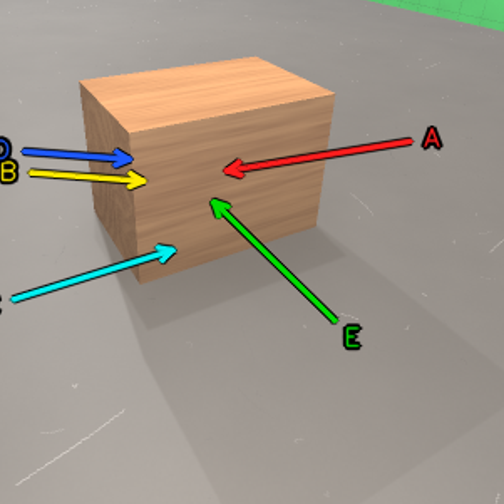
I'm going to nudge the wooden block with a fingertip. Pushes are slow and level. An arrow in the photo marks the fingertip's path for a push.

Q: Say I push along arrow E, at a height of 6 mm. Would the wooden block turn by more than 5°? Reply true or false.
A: true
